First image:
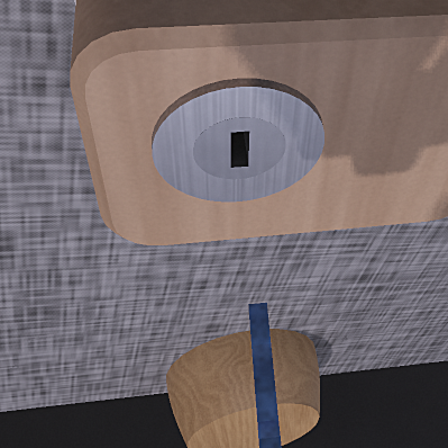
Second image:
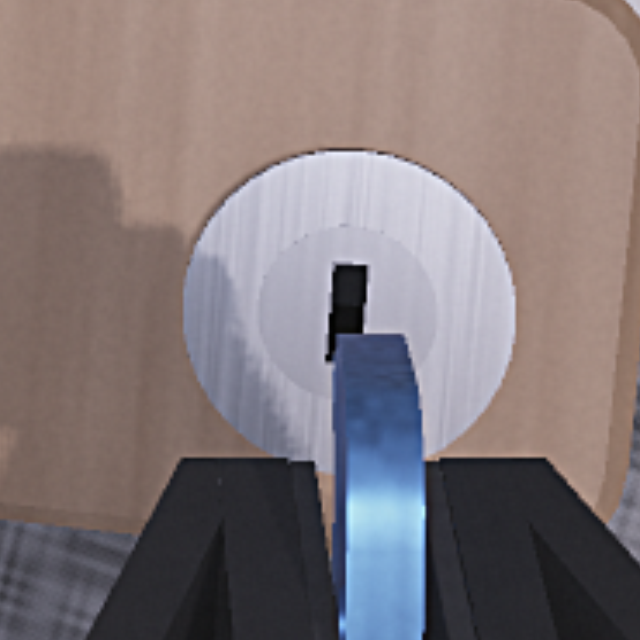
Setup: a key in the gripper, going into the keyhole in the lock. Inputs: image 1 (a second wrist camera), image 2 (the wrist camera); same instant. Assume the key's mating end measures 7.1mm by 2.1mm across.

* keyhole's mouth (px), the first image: (239, 149)
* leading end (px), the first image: (258, 307)
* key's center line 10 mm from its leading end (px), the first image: (265, 391)
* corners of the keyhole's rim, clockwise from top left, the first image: (230, 132), (249, 130), (248, 166), (230, 167)
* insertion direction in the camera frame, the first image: [-0.15, -0.75, 0.65]
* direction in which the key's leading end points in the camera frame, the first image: [-0.11, -0.74, 0.67]
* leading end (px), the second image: (349, 396)
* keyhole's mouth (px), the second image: (347, 313)
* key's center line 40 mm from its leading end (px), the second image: (379, 626)
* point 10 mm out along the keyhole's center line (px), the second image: (345, 341)
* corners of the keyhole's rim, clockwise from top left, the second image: (333, 262), (369, 265), (360, 365), (325, 362)
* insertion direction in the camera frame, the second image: [0.15, -0.09, 0.98]
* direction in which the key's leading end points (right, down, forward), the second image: [0.11, -0.11, 0.99]
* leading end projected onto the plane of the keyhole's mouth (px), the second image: (353, 319)
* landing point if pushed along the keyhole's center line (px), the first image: (236, 148)

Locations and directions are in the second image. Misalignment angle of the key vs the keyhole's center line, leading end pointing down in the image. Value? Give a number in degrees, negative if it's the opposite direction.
-1

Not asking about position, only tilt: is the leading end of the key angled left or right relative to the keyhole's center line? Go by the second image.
left

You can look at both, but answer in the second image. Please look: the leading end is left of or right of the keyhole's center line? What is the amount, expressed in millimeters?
0 mm

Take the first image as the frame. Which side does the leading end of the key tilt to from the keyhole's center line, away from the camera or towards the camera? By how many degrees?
away, 1 degree
